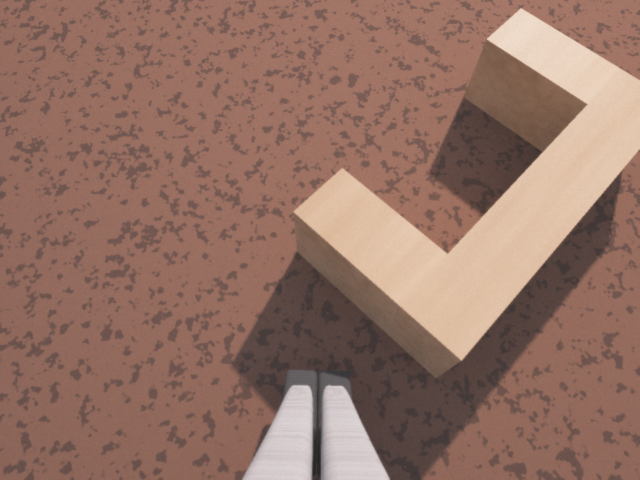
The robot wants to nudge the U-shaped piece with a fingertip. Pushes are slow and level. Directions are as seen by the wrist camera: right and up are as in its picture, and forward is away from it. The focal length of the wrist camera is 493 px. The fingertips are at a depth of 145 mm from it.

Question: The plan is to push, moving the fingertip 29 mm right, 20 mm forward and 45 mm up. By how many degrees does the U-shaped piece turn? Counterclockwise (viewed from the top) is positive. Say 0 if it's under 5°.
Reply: -8

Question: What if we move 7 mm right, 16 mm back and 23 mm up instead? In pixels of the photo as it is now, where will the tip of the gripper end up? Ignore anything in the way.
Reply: (342, 324)
